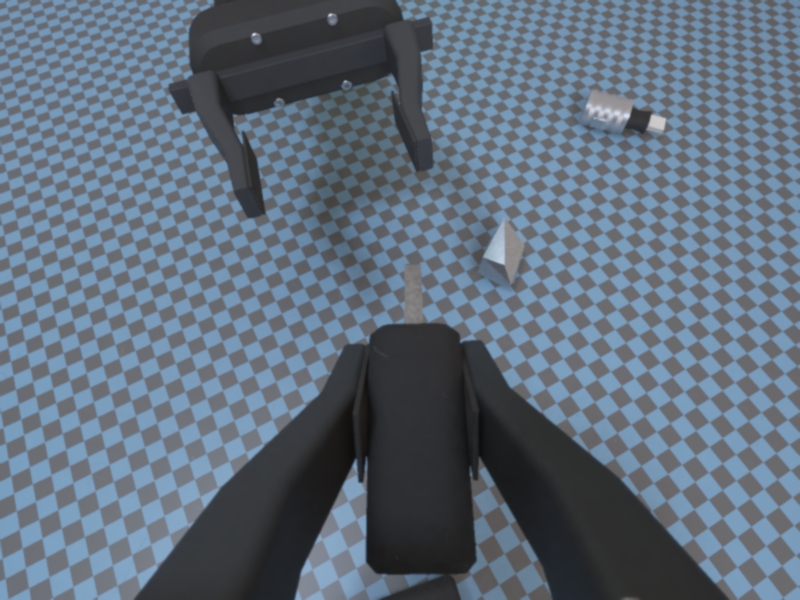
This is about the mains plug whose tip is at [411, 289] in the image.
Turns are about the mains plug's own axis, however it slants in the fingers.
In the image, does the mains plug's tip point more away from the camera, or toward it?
away

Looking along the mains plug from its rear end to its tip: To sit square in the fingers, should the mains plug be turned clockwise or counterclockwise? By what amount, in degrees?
2° counterclockwise
